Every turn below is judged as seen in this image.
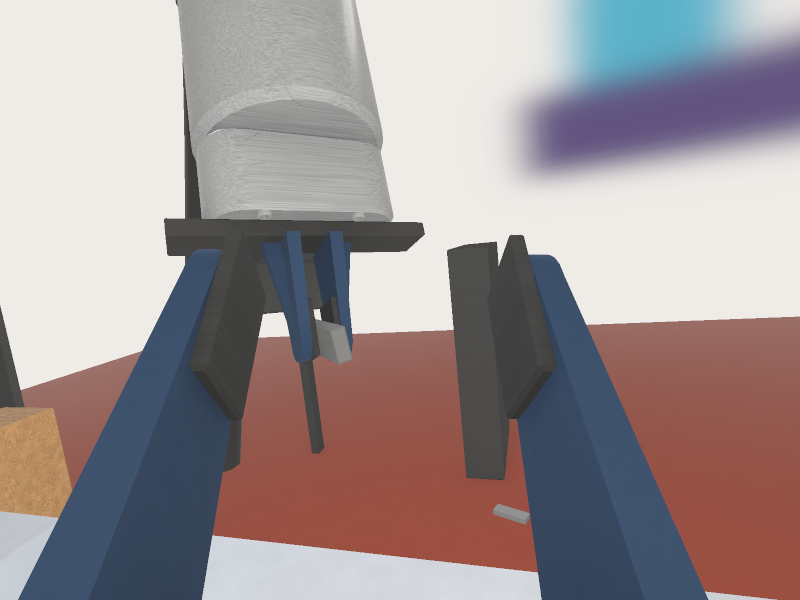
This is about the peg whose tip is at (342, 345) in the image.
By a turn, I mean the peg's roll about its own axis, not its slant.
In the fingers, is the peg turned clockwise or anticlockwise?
anticlockwise

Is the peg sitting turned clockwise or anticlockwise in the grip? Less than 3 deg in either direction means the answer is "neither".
anticlockwise
